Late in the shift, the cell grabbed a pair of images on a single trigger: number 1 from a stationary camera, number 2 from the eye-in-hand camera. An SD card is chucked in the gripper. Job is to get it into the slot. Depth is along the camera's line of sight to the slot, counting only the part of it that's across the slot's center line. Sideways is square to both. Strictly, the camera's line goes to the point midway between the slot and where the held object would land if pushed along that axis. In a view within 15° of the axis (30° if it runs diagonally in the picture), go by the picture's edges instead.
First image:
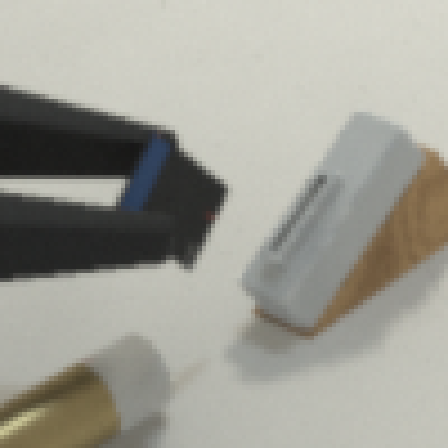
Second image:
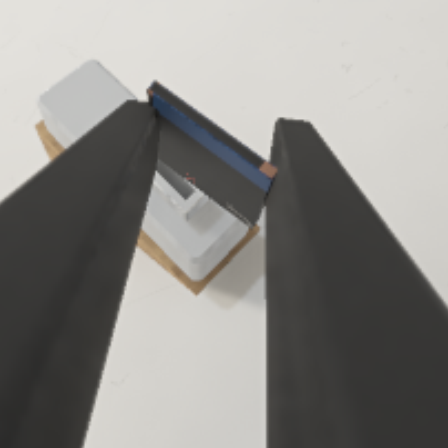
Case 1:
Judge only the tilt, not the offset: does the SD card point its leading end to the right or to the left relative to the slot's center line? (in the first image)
Right
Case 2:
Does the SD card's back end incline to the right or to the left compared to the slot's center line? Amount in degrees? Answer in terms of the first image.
7° left
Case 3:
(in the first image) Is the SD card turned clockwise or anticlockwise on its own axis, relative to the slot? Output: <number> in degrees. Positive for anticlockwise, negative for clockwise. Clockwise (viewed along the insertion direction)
8
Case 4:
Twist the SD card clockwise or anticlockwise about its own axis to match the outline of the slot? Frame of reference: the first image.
Clockwise
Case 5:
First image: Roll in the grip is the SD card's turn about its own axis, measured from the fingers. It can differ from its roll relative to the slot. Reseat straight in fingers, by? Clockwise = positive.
-31°
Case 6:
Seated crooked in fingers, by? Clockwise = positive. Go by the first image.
+31°
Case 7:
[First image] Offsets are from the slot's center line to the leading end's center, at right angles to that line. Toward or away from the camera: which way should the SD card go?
Away from the camera
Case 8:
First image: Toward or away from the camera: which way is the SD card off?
Toward the camera
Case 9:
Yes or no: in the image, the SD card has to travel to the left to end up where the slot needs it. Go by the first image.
No
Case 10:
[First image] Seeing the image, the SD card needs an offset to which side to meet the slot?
The right
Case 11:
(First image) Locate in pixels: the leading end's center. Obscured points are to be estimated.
(209, 229)
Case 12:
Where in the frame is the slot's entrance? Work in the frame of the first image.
(298, 212)
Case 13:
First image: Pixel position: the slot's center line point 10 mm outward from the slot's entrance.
(281, 193)
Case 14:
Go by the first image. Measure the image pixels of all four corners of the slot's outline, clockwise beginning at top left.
(319, 173), (328, 177), (276, 252), (268, 249)
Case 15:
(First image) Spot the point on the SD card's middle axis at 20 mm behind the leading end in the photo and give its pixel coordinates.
(162, 194)
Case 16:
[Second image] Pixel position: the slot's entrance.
(154, 159)
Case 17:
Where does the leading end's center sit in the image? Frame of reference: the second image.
(205, 188)
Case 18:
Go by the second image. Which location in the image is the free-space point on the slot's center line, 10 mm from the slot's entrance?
(151, 140)
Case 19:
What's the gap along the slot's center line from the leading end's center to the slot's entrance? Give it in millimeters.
22 mm
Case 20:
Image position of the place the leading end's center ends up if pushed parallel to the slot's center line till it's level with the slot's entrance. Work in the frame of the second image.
(205, 226)
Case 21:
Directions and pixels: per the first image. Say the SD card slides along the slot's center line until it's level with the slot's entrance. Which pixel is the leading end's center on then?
(249, 270)
